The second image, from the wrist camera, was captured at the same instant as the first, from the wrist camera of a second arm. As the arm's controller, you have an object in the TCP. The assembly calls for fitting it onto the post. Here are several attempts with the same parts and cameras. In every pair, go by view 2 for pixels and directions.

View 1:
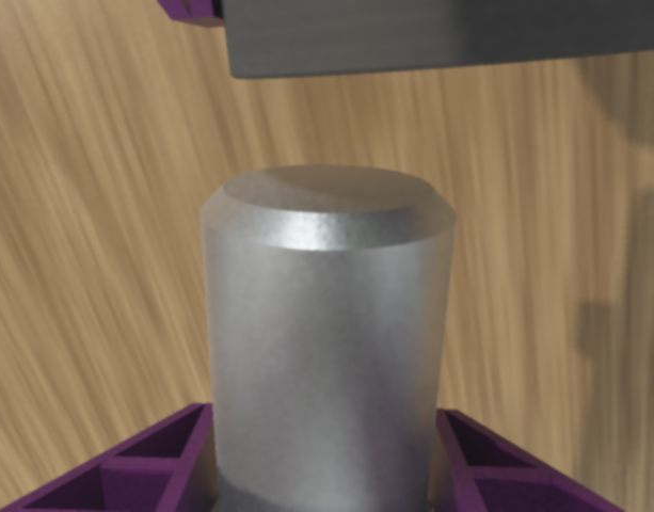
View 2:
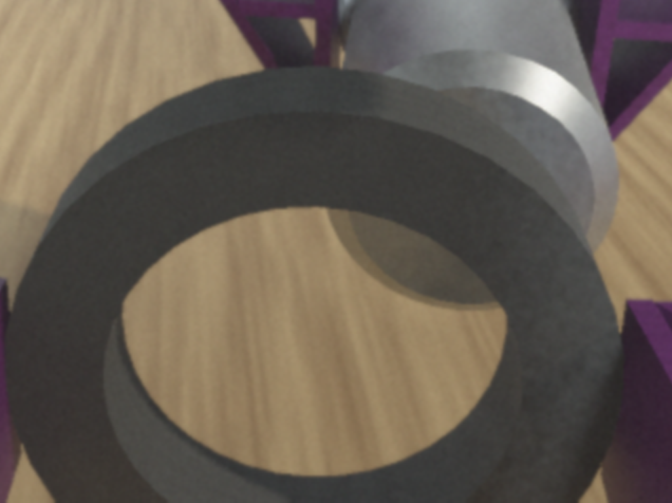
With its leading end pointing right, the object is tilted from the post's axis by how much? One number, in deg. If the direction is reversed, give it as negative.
-5
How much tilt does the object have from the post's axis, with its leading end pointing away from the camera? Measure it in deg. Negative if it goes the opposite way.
0
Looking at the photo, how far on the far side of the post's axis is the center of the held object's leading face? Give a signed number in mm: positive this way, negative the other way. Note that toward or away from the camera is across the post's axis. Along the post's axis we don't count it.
4.5
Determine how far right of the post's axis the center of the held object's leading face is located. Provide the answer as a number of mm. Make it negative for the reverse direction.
-10.1
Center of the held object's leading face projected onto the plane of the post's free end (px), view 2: [327, 241]

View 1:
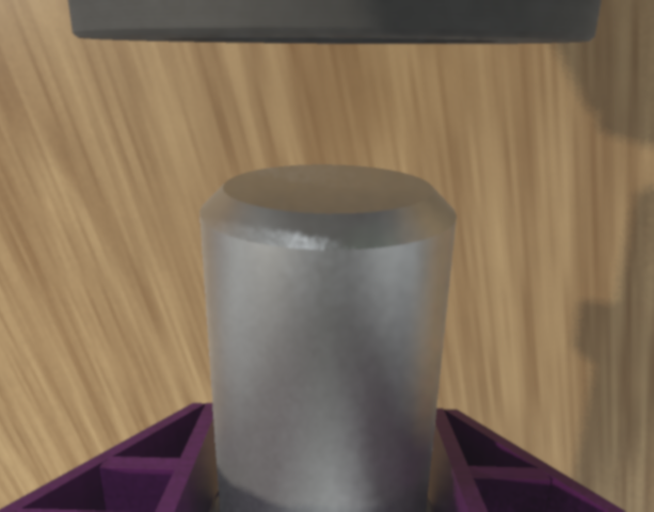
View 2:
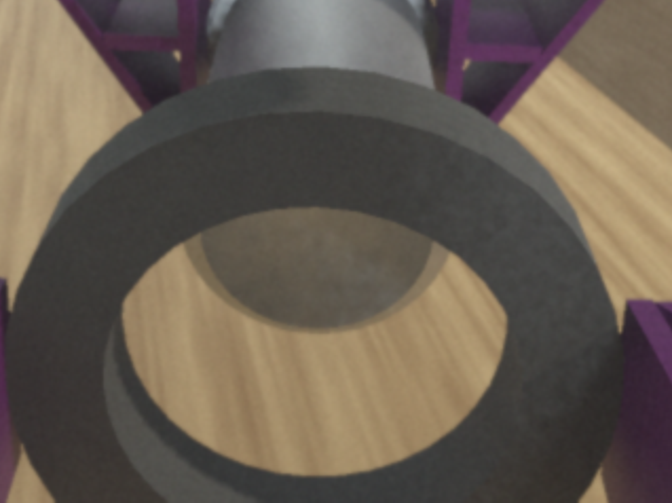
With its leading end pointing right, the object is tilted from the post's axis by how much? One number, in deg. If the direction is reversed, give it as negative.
0
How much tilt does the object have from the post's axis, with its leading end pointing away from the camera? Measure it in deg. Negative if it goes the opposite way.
0
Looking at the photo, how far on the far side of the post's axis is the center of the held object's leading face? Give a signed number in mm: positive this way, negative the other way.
0.0
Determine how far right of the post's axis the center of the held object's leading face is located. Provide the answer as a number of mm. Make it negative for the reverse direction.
0.0
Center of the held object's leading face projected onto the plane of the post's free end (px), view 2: [316, 230]
